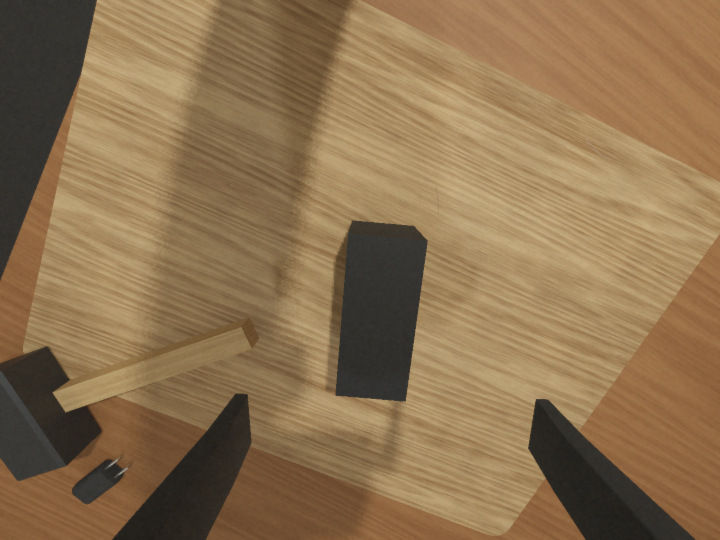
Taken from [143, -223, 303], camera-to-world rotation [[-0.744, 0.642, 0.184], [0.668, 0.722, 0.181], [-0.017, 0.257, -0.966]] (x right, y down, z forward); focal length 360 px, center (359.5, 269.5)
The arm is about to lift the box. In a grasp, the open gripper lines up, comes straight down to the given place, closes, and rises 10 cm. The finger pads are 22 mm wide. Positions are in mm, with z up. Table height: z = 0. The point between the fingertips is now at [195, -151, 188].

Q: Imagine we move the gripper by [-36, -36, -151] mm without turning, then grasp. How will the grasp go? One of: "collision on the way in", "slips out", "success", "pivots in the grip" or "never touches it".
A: success
